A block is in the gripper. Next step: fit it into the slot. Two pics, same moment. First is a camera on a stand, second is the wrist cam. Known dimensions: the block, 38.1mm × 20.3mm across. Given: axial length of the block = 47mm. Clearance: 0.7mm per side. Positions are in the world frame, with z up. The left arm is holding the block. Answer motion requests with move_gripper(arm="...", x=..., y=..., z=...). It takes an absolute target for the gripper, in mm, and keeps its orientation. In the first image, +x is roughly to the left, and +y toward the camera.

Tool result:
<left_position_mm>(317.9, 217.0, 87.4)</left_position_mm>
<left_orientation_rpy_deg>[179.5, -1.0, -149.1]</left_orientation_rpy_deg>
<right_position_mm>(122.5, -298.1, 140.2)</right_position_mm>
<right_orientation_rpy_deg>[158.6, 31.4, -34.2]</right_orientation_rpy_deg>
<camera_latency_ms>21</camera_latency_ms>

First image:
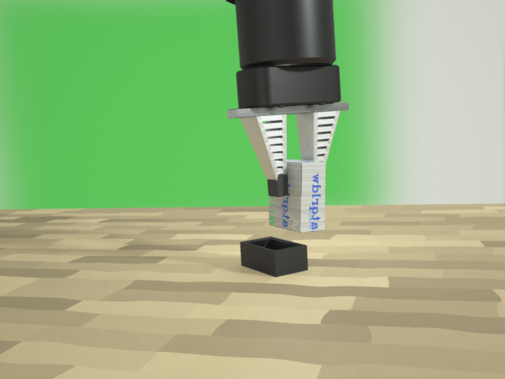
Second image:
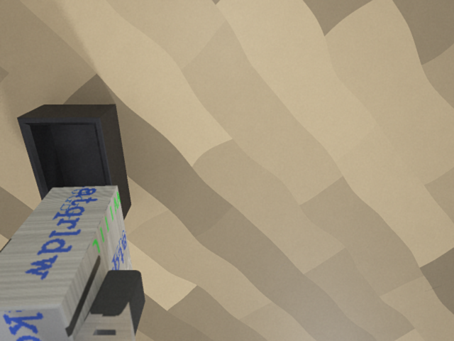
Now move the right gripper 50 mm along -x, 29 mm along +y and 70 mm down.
move_gripper(arm="right", x=72.5, y=-269.1, z=70.2)
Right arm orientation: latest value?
[158.6, 31.4, -34.2]
